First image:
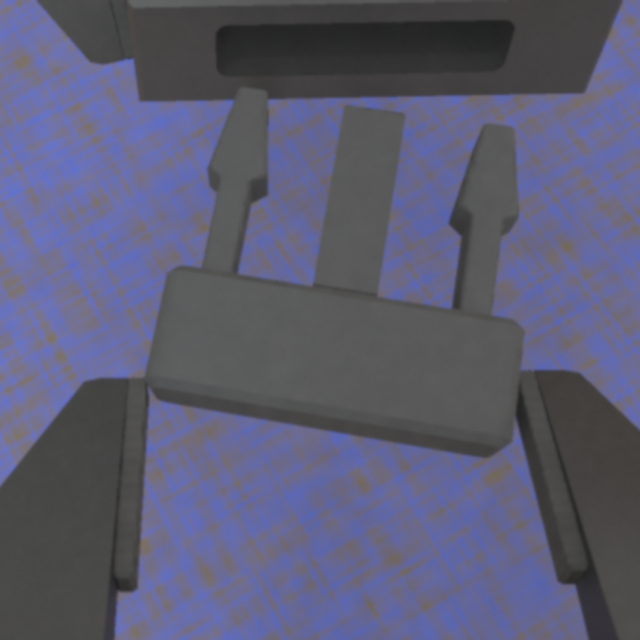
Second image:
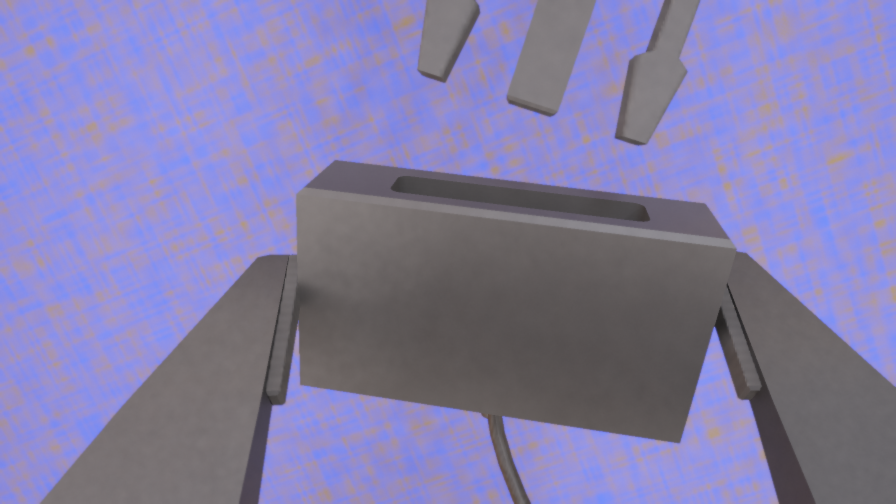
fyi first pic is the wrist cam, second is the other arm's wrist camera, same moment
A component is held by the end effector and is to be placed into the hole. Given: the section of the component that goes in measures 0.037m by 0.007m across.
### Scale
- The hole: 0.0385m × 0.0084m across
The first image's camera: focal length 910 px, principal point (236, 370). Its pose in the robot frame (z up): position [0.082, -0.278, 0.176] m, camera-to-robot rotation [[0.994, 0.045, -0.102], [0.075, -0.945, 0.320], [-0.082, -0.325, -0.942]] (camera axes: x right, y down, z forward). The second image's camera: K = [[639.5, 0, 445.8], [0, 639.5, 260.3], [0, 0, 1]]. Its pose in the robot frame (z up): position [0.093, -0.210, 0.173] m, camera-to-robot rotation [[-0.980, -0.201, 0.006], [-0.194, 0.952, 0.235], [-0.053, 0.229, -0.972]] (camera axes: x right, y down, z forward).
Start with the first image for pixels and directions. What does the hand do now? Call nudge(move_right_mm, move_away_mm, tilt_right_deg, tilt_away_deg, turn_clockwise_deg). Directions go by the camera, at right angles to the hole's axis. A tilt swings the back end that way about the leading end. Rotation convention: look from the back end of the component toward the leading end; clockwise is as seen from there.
nudge(-0.1, 0.4, 14, -14, 0)
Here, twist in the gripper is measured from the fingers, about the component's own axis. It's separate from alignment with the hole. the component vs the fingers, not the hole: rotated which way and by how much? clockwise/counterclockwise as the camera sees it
counterclockwise, 2°
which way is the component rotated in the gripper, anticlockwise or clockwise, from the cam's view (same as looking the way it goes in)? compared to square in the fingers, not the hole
anticlockwise
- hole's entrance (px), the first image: (362, 49)
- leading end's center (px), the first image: (372, 121)
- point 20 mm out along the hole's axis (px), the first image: (376, 163)
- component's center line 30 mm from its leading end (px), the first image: (333, 353)
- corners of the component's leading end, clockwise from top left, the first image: (238, 86), (516, 127), (501, 155), (240, 116)
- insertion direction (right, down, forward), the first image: [-0.01, -0.86, 0.50]
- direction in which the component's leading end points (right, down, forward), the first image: [0.18, -0.95, 0.24]
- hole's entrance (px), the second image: (518, 197)
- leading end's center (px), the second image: (530, 108)
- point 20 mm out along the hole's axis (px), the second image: (536, 60)
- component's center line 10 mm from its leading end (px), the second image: (553, 38)
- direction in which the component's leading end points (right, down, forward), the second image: [-0.31, 0.94, 0.16]
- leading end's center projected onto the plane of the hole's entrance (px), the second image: (518, 198)
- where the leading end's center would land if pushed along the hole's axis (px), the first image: (363, 46)
